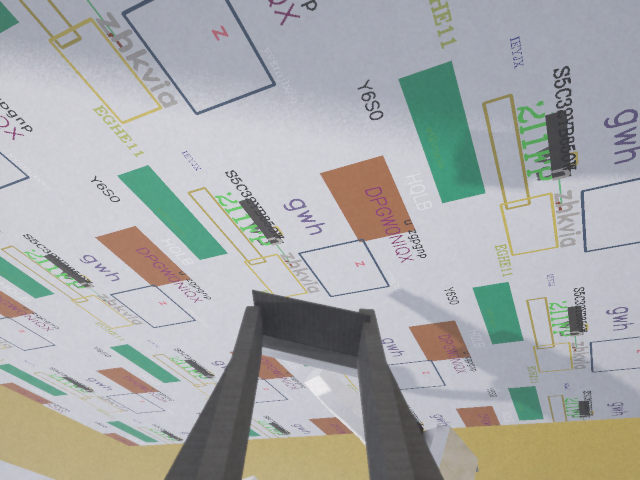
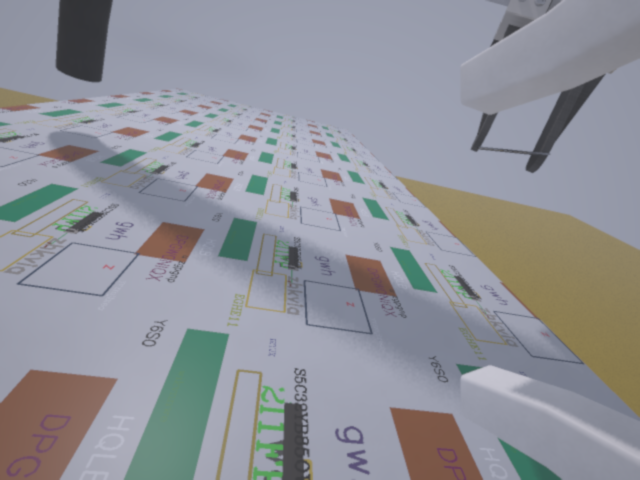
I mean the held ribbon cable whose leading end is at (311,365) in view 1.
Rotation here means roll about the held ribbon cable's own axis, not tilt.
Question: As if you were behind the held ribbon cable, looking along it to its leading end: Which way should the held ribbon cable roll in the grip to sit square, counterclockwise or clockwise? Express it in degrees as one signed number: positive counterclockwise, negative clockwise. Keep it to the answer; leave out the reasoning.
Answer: 14.6
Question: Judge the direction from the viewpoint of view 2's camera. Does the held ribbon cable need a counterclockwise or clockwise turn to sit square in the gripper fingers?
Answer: clockwise
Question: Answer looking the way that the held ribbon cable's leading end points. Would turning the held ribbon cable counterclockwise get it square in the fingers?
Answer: yes
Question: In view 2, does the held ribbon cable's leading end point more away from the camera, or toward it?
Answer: toward
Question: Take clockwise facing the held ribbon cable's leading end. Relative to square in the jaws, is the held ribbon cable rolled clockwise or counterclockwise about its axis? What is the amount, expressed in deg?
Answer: 14.6° counterclockwise
